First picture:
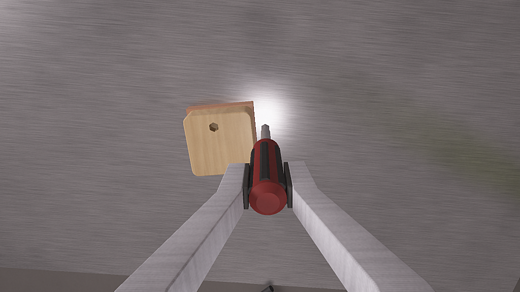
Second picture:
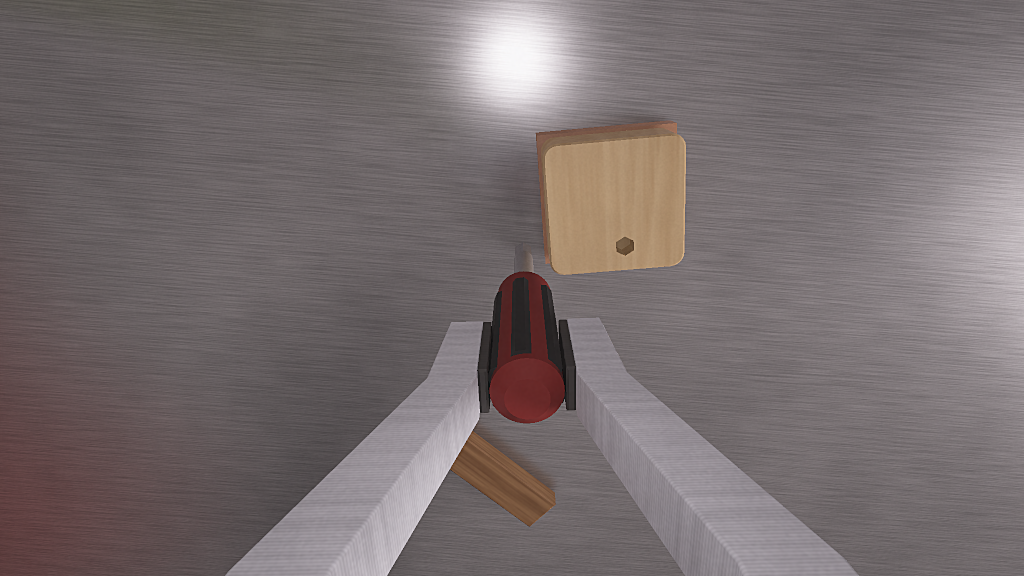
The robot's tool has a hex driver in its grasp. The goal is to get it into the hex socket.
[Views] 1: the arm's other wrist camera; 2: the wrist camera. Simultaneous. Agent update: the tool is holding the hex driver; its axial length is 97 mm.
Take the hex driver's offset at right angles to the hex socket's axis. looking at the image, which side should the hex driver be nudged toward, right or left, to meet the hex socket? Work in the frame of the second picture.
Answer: right
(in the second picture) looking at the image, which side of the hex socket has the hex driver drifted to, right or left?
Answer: left
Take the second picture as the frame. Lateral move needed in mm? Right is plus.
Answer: 34.6 mm
